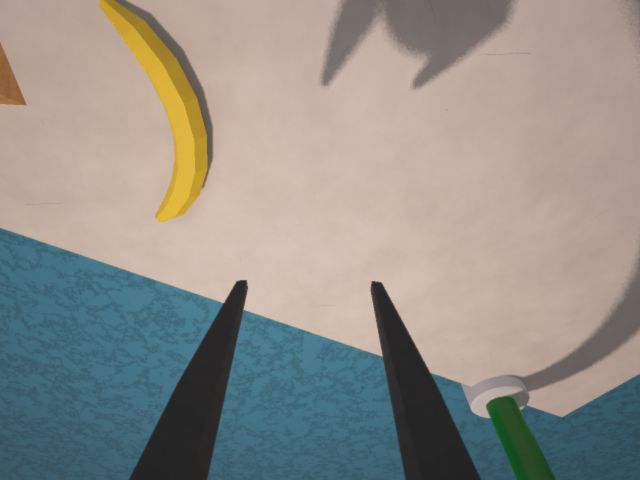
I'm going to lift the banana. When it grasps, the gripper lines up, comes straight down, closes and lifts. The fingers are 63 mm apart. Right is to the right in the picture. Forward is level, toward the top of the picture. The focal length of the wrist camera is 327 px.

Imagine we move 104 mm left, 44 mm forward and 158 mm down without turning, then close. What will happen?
It's held firmly, and lifts cleanly.

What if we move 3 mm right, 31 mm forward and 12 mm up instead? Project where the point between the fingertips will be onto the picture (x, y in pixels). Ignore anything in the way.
[316, 250]

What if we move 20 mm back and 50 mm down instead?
[310, 256]
